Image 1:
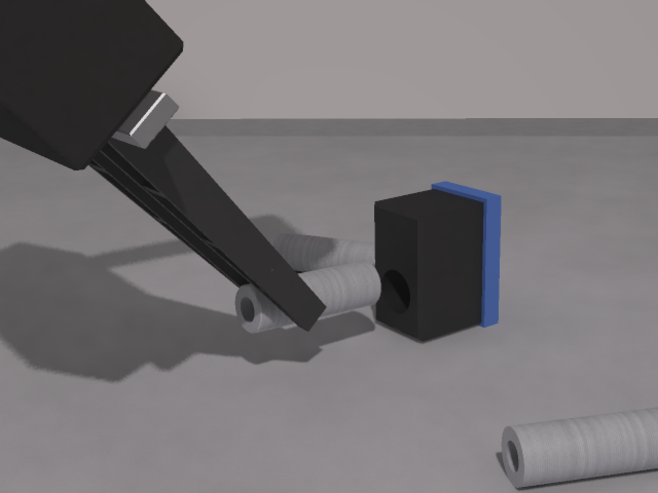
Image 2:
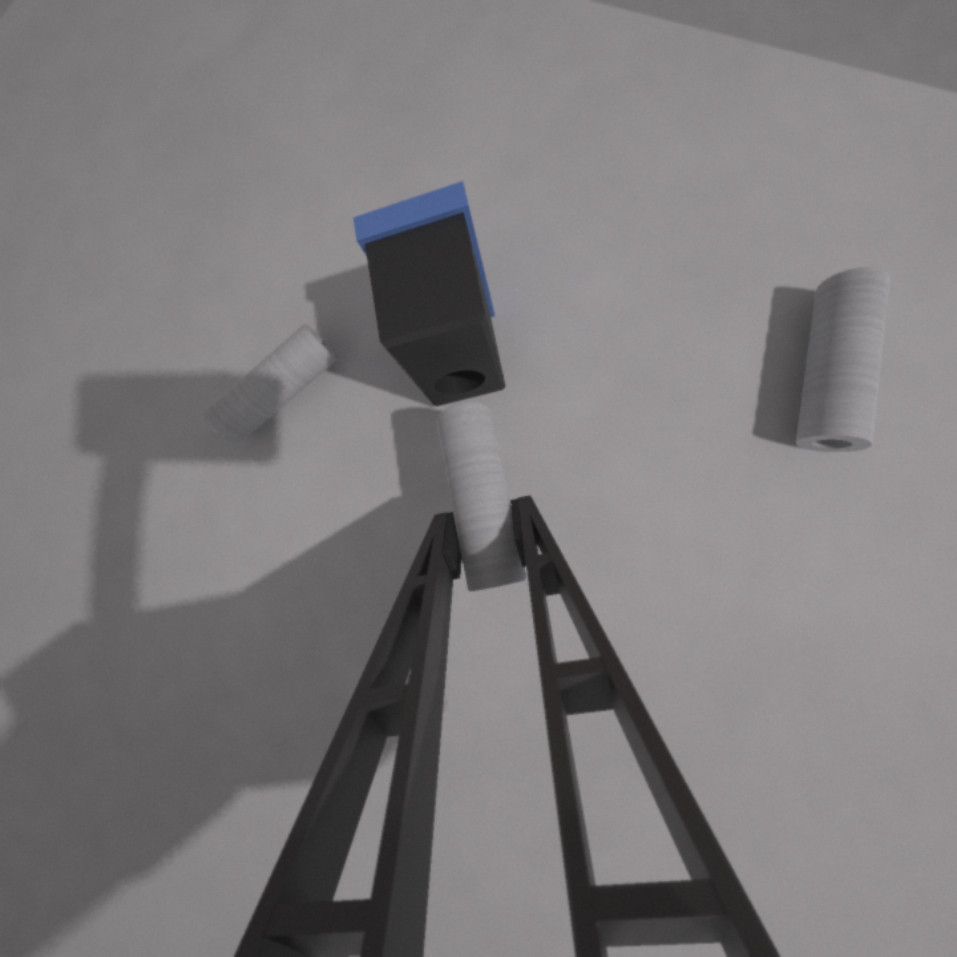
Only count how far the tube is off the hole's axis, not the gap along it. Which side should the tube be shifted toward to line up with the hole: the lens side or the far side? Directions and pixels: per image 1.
the far side
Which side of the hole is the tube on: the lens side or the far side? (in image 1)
the lens side
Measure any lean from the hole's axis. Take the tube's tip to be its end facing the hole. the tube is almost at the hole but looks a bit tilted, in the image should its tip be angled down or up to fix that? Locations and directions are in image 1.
its tip should be angled up.
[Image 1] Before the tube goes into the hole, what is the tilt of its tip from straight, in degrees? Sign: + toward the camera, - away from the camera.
-2°
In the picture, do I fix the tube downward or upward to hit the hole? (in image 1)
Fix it downward in the picture.
